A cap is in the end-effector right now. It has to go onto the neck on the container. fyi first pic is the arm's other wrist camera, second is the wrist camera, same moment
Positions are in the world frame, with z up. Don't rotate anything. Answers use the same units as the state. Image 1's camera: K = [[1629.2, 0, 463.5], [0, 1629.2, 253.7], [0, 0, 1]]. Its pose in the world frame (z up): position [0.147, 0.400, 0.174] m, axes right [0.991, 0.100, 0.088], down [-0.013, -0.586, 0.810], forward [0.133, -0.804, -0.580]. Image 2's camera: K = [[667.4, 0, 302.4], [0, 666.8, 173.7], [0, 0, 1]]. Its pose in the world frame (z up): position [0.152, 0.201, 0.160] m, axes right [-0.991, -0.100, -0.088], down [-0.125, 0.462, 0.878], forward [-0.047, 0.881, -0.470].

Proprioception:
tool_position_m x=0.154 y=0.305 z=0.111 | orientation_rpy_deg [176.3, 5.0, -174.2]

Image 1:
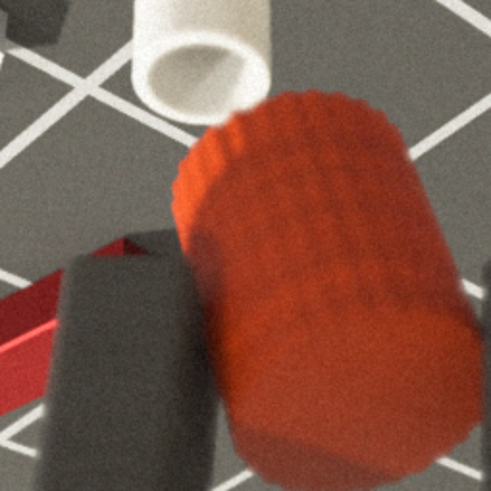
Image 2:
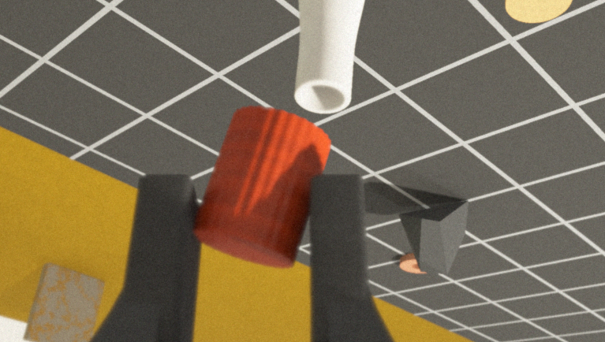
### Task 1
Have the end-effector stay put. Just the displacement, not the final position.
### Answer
x=0.000 y=0.000 z=0.000
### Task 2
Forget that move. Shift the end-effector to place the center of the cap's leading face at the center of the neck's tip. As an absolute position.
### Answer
x=0.147 y=0.306 z=0.102
